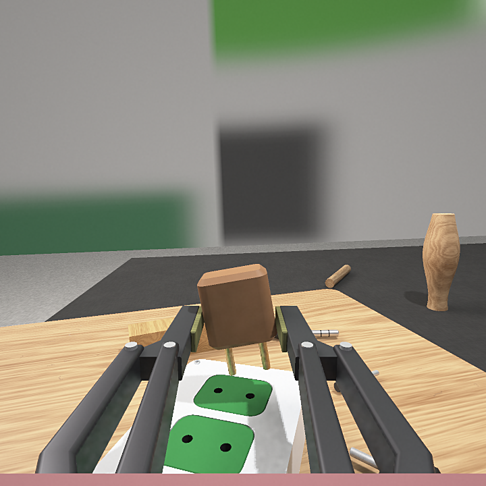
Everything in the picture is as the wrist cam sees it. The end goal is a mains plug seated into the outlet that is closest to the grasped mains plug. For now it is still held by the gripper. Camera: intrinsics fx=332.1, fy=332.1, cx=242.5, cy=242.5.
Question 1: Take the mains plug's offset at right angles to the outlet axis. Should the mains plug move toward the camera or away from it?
away
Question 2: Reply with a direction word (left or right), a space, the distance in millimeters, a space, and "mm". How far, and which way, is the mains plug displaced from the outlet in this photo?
right 9.3 mm
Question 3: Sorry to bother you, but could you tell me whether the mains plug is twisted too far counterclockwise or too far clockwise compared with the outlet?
Counterclockwise
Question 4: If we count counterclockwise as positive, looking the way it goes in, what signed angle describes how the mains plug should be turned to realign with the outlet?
-18°
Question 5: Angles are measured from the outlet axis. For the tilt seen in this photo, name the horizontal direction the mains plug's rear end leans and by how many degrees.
Left, 8°
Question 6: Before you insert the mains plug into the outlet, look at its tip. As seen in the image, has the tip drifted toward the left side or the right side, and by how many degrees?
The right side, 8 degrees
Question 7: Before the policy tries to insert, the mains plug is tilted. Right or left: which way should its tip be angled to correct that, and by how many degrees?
Left, 8 degrees
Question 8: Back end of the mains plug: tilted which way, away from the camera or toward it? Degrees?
Away from the camera, 2°
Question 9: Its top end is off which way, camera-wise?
Away from the camera.
